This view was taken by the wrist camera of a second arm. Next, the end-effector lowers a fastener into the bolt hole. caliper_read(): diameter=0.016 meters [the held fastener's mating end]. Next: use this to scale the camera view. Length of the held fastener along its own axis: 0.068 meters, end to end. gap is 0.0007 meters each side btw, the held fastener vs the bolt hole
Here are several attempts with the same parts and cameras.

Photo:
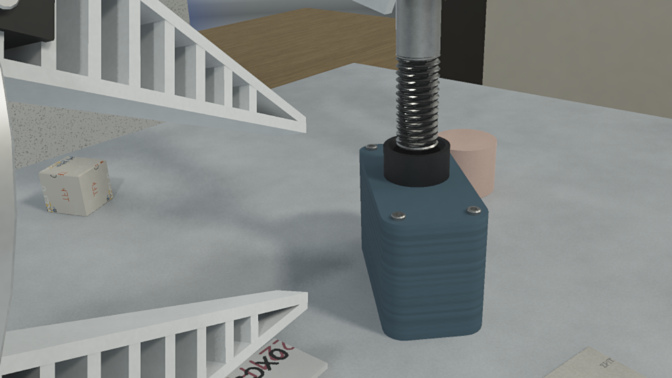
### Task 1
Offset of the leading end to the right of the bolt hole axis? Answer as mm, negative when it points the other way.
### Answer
0.1
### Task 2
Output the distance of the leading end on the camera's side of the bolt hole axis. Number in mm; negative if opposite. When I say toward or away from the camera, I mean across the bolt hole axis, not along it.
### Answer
0.1
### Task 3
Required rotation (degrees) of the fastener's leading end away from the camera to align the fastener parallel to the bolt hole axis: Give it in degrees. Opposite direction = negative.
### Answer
0
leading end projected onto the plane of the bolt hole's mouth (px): (416, 144)
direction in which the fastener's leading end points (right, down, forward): [0.04, 0.91, 0.41]
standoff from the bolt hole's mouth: 0.2 mm

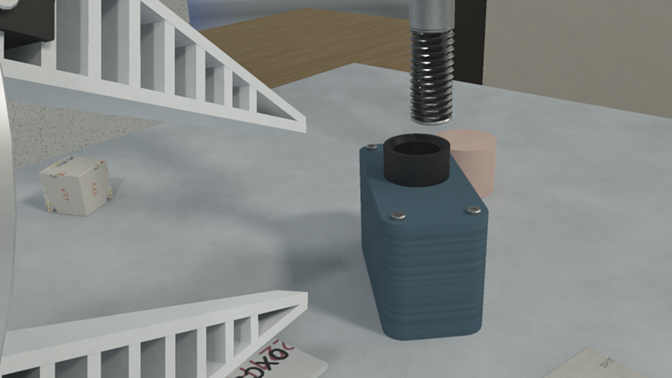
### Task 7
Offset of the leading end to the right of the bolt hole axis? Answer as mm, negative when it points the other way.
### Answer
5.2
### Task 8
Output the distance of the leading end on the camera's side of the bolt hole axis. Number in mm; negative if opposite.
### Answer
-2.1
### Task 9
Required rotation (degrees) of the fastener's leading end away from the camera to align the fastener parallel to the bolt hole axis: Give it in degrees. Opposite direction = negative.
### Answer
-1
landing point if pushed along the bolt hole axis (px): (430, 142)
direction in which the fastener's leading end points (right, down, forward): [0.05, 0.90, 0.42]
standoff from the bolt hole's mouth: 9.5 mm

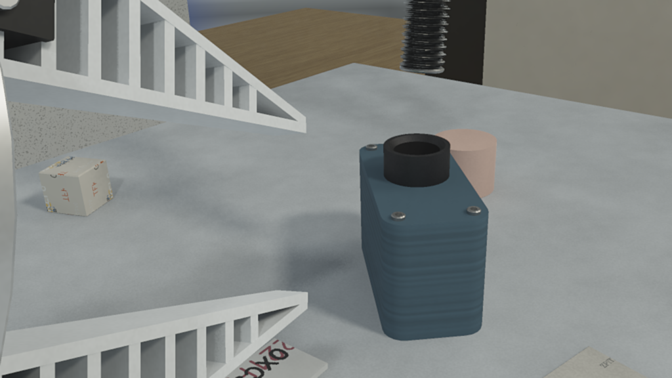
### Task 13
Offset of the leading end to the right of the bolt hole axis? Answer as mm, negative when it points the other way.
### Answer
1.4
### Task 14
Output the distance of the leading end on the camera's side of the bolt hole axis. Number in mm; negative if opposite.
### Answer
7.0
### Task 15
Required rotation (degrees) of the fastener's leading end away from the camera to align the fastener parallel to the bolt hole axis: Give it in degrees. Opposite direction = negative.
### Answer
7
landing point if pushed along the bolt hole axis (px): (420, 151)
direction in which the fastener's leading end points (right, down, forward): [-0.04, 0.95, 0.30]
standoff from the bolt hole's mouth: 30.1 mm

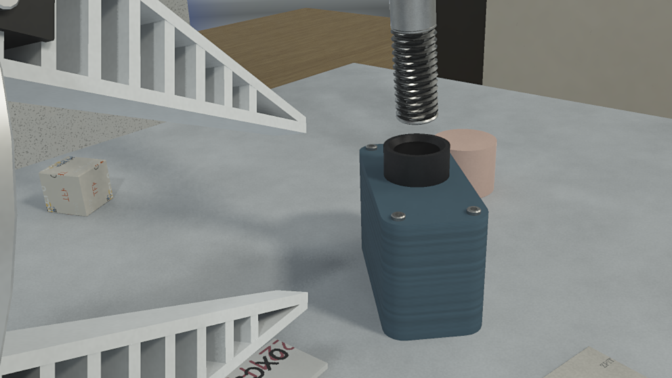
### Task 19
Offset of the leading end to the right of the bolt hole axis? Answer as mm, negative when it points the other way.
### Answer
0.1
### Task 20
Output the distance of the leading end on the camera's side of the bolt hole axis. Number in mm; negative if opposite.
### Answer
0.3
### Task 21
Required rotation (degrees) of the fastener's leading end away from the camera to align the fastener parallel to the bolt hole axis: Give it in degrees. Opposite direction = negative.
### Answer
-6
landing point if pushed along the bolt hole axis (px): (416, 144)
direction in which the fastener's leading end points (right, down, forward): [0.10, 0.86, 0.49]
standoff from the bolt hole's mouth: 11.1 mm

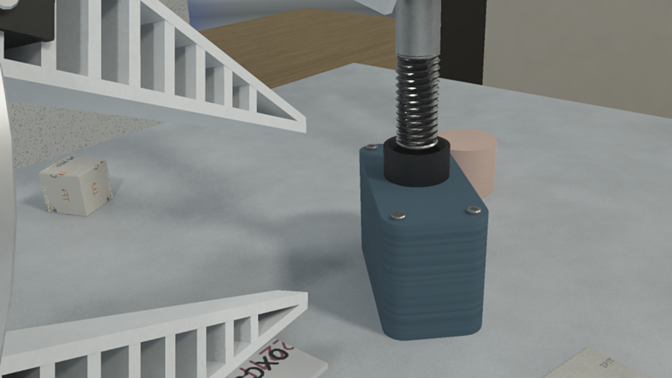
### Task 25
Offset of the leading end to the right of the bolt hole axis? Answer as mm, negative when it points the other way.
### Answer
0.0
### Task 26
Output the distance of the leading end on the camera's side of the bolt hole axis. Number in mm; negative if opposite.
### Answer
0.0
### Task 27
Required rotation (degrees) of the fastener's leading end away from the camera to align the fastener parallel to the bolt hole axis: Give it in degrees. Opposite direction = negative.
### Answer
0
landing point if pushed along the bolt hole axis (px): (416, 144)
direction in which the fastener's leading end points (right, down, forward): [0.04, 0.91, 0.41]
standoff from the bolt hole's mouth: 0.6 mm

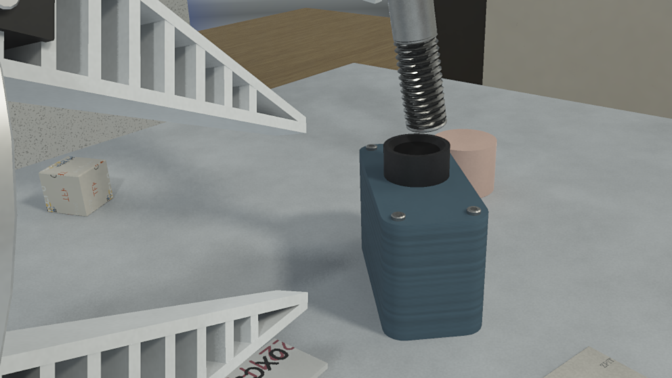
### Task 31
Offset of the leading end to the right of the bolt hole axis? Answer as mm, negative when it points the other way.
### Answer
3.6
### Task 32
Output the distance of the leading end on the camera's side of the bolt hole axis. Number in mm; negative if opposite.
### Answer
-4.2
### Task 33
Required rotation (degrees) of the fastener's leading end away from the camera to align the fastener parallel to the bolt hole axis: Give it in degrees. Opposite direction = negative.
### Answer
-4
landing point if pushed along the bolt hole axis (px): (426, 140)
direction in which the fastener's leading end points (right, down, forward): [0.18, 0.88, 0.44]
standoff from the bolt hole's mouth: 6.4 mm
